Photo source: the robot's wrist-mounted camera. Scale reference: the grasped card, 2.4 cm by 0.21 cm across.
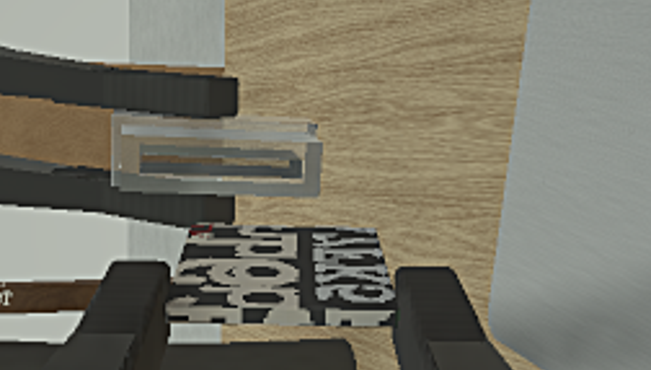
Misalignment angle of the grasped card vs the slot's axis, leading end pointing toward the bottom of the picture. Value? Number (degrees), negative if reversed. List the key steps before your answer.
Leading end at [283, 233]
30 mm back along its center line: [281, 309]
If it were straight, that would be at [324, 291]
The difference has a component of 17.8 px toward the bottom of the picture
At about 9.31 px/mm, that's 17.8 / 9.31 = 1.9 mm
Its back end leans asin(1.9 / 30) = 4° that way, so its leading end points toward the top of the picture
So: -4

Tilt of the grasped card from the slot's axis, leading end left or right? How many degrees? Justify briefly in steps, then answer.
Leading end at [283, 233]
30 mm back along its center line: [281, 309]
If it were straight, that would be at [324, 291]
The difference has a component of 41.9 px left
At about 9.5 px/mm, that's 41.9 / 9.5 = 4.4 mm
Its back end leans asin(4.4 / 30) = 8° that way, so its leading end points right
So: 8° right

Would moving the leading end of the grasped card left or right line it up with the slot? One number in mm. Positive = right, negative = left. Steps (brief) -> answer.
Leading end at [283, 233], slot at [222, 166]
Gap along the axis ≈ 24.7 mm
Pushed straight in, it lands at [260, 200]
Its miss has a component of 37.8 px right
Scale that way ≈ 6.54 px/mm
Offset = 37.8 / 6.54 = 5.8 mm
So: -5.8

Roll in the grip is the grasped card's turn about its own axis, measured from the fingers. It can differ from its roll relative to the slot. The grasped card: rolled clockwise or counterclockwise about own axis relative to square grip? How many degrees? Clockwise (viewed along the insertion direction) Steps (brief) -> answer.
Across its leading end, its midline runs from [191, 231] to [374, 234]
Square in the fingers, that would run from [191, 231] to [374, 234]
So it's rolled about 0°
So: 0°

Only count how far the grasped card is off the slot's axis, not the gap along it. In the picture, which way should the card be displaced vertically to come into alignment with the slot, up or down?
Up

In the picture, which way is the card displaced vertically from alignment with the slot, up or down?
Down

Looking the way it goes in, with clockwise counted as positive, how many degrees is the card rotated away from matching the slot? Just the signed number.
-3
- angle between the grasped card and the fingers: 0°
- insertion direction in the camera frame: [-0.12, -0.19, 0.97]
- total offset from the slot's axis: 7.8 mm
